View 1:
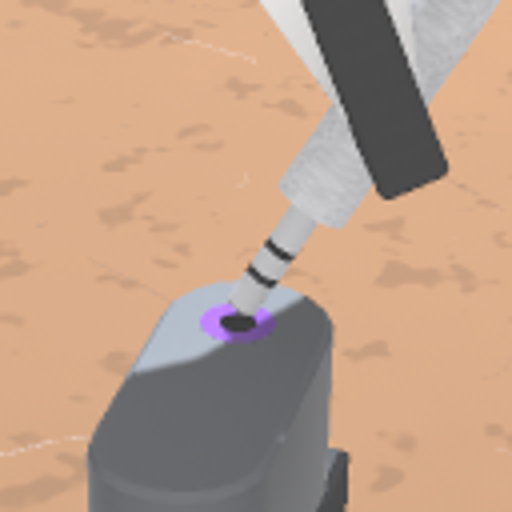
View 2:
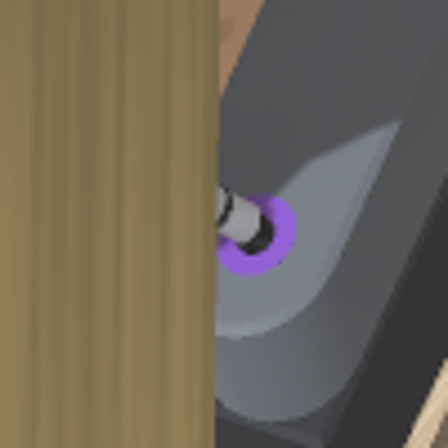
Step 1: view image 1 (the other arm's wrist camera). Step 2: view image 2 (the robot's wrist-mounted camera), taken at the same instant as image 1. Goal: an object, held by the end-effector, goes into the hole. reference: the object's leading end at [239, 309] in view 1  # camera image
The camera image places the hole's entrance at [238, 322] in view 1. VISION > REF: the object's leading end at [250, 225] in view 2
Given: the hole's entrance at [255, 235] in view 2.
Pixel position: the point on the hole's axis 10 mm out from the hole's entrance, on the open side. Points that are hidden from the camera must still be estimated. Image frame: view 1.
[240, 241]
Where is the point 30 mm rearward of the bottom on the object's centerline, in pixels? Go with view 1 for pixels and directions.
[395, 81]
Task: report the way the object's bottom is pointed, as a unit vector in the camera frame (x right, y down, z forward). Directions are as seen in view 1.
[-0.54, 0.77, 0.34]
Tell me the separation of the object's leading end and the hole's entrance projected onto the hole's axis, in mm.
2 mm
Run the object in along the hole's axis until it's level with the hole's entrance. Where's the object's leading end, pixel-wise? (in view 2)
[254, 235]
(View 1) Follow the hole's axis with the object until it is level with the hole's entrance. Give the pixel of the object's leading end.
[239, 322]
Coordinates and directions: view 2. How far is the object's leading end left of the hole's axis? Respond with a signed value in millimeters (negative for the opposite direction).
0
